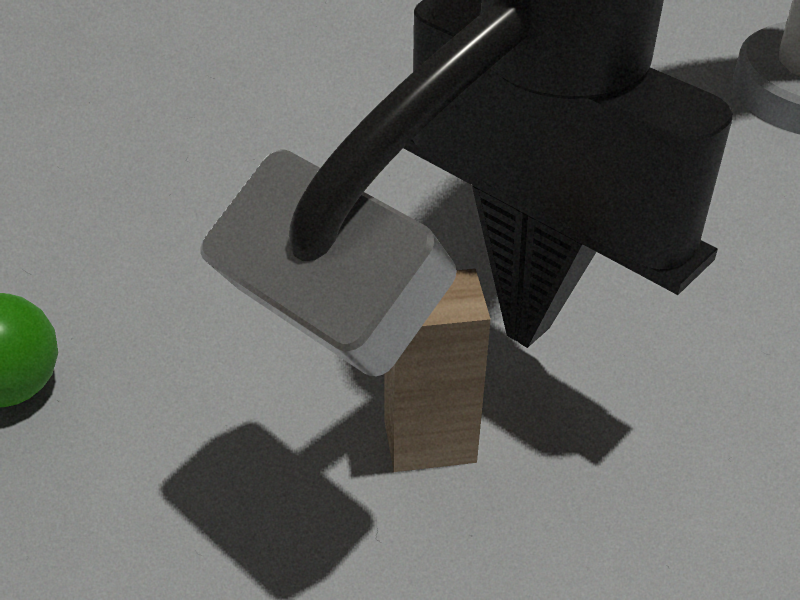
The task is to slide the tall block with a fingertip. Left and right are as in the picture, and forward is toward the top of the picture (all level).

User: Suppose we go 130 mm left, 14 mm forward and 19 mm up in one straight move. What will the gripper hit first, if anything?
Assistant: Nothing
